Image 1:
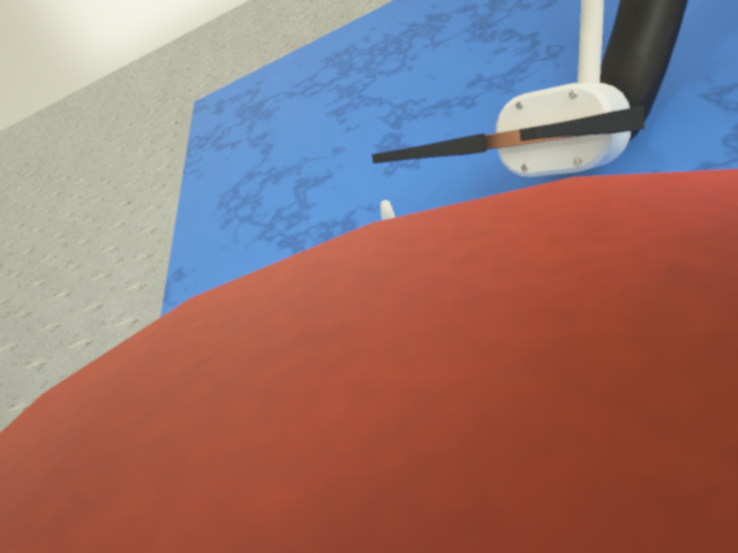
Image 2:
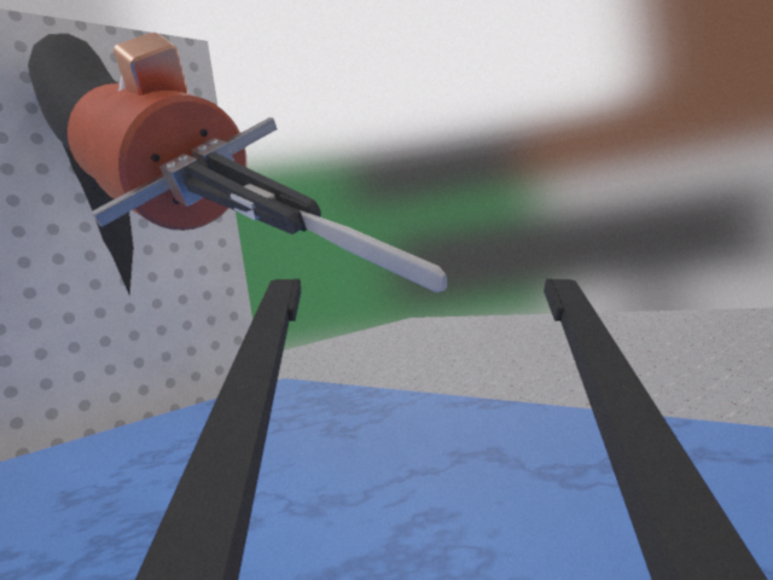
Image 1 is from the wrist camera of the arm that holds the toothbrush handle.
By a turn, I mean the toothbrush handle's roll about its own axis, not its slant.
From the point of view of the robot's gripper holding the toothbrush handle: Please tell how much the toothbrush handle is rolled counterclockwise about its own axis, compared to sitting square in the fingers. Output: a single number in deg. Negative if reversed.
+8.4
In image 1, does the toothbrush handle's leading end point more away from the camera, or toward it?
Away
